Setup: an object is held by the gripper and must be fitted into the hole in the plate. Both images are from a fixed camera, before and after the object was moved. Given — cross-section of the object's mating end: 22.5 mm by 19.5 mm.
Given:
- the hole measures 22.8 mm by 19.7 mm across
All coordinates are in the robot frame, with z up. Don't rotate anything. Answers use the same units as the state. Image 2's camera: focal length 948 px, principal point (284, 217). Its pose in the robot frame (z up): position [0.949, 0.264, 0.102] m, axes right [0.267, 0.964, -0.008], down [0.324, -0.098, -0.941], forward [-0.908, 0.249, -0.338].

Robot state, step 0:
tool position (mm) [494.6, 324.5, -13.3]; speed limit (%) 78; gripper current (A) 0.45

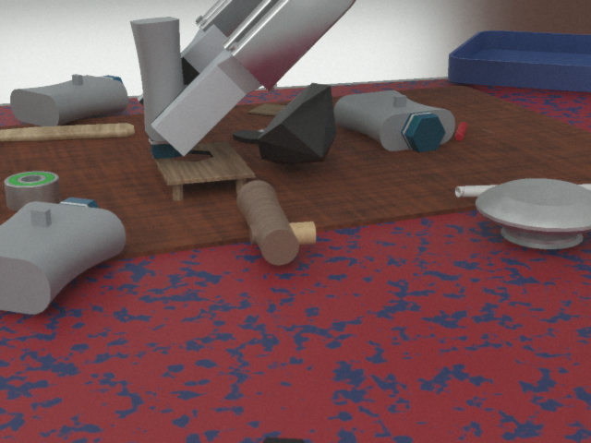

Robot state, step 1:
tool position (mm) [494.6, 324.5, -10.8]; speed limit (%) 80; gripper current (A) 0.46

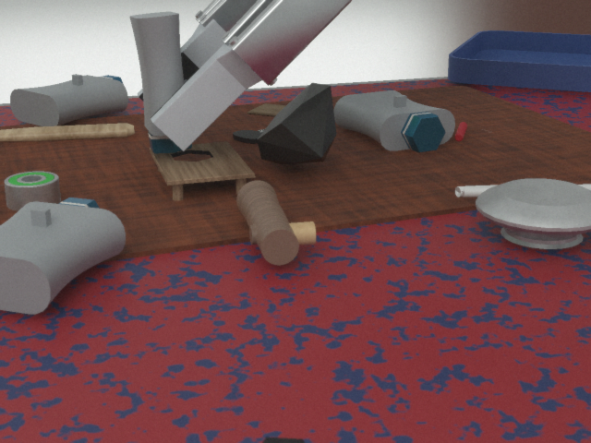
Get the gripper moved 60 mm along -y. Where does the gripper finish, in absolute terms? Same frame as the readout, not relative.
[494.6, 264.5, -10.8]
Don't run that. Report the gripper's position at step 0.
[494.6, 324.5, -13.3]
